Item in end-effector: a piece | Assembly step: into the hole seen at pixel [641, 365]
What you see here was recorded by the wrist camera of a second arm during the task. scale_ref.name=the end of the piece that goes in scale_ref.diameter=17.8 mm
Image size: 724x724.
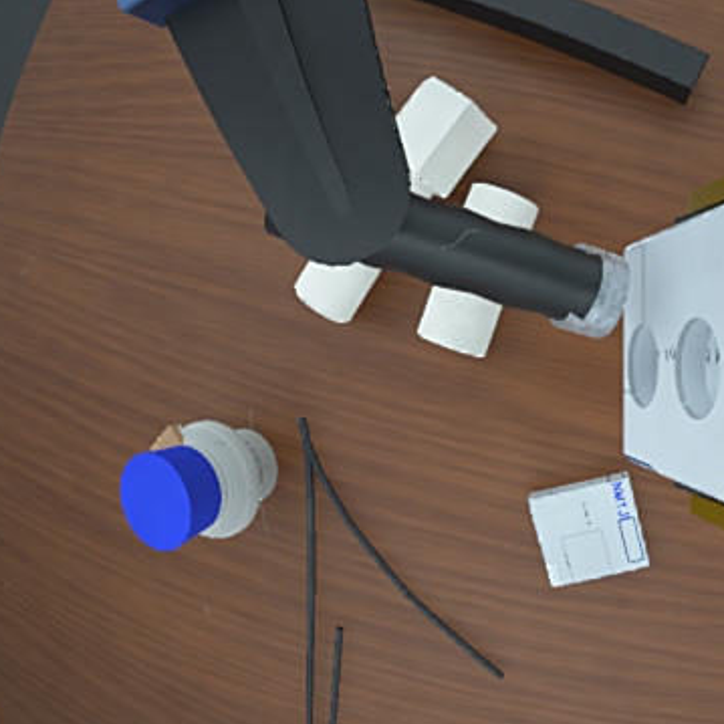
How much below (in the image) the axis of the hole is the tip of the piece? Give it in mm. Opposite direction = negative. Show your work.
Tip at (610, 298), hole at (641, 365)
Gap along the axis ≈ 9.2 mm
Pushed straight in, it lands at (650, 299)
Its miss has a component of 66.2 px toward the top of the picture
Scale that way ≈ 4.59 px/mm
Offset = 66.2 / 4.59 = 14.4 mm
Final answer: -14.4

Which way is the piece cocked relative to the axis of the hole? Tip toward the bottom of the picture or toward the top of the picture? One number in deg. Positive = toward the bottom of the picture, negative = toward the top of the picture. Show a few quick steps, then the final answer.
Tip at (610, 298)
30 mm back along its center line: (474, 254)
If it were straight, that would be at (466, 294)
The difference has a component of 38.7 px toward the top of the picture
At about 5.14 px/mm, that's 38.7 / 5.14 = 7.5 mm
Its back end leans asin(7.5 / 30) = 14° that way, so its tip points toward the bottom of the picture
Final answer: 14

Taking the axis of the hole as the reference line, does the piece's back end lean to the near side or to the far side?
Near side

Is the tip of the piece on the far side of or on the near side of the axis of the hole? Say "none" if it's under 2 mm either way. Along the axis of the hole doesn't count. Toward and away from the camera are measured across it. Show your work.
Tip at (610, 298), hole at (641, 365)
Gap along the axis ≈ 9.2 mm
Pushed straight in, it lands at (650, 299)
Its miss has a component of 8.4 px to the near side
Scale that way ≈ 1.75 px/mm
Offset = 8.4 / 1.75 = 4.8 mm
Final answer: Near side

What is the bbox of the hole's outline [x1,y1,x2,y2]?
[626, 323, 658, 408]

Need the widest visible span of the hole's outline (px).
85 px

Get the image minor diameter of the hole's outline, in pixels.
32 px

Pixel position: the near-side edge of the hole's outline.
(658, 368)

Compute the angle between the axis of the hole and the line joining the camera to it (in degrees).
68 degrees

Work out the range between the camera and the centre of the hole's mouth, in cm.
13.7 cm

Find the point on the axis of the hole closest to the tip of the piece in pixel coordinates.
(602, 366)
